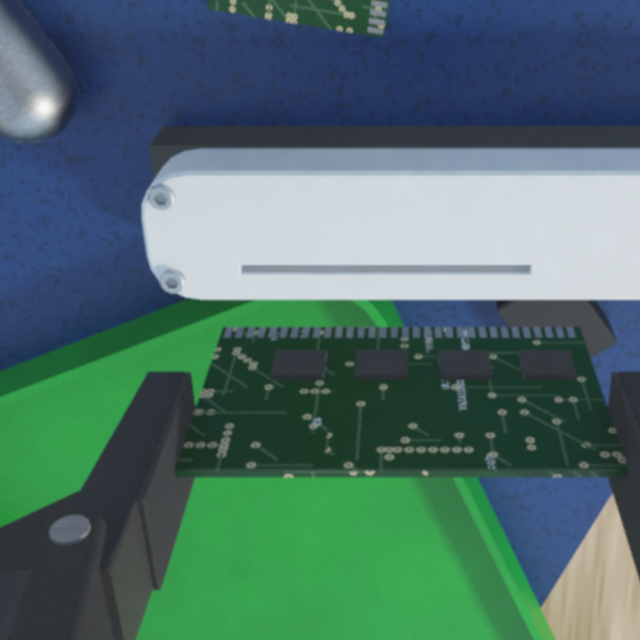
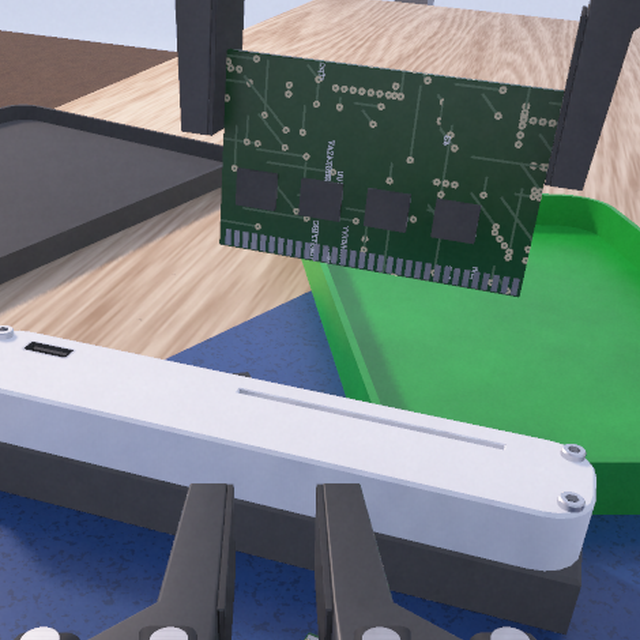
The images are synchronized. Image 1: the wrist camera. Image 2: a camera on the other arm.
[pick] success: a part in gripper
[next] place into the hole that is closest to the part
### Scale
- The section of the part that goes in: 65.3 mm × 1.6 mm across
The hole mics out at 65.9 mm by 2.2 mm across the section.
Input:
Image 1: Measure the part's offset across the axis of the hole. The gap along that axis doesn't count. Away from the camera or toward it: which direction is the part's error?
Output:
Toward the camera.
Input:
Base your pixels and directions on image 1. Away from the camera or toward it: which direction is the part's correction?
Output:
Away from the camera.
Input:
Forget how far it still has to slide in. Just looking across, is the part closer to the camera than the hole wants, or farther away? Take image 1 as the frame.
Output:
closer
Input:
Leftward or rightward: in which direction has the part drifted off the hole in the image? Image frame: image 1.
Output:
Rightward
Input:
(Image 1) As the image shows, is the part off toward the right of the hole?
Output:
Yes
